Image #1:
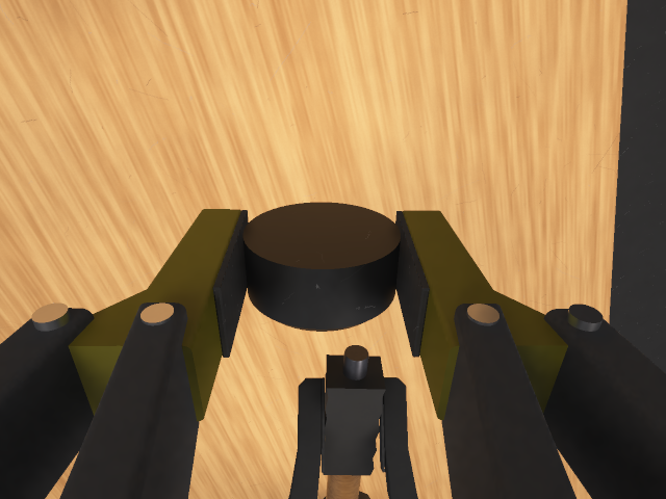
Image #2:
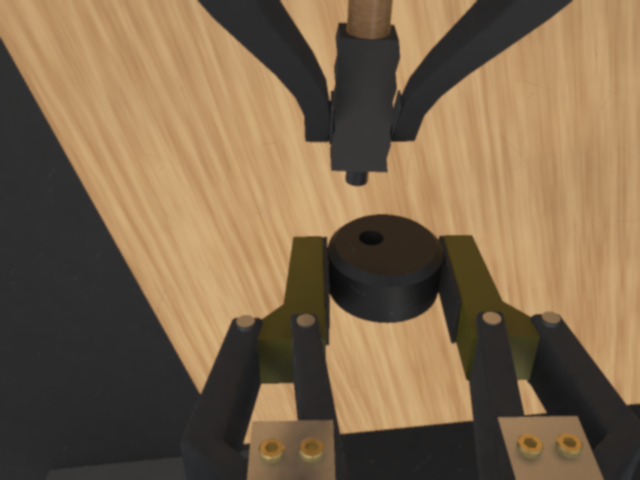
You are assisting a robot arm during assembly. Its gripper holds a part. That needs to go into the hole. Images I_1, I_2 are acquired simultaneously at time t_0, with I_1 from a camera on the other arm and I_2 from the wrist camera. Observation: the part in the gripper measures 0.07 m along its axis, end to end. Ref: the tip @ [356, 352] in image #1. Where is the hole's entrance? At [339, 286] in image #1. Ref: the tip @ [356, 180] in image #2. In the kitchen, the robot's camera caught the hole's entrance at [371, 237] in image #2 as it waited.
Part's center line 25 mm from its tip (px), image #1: [349, 419]
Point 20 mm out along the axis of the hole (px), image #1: [337, 351]
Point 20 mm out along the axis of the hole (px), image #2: [374, 180]
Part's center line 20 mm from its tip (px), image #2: [361, 114]
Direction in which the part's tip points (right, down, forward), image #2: [-0.04, 0.81, 0.59]
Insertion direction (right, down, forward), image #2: [-0.01, 0.79, 0.61]
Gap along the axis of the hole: 20.1 mm
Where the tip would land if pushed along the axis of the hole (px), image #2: [354, 238]
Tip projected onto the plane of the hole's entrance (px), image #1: [360, 287]
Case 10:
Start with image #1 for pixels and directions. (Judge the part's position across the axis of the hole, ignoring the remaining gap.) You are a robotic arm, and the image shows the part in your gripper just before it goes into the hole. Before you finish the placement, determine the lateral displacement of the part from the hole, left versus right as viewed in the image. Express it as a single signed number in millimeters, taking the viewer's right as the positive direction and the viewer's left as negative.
+5.0 mm
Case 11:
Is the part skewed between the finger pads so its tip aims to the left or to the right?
Right
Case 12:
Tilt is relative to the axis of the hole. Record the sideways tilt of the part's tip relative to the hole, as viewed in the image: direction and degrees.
Right, 2°
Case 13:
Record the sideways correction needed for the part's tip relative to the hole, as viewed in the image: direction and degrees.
Left, 2°
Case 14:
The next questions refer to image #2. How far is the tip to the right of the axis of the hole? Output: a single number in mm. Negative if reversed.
-4.9
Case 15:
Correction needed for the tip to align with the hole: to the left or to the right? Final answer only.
Right
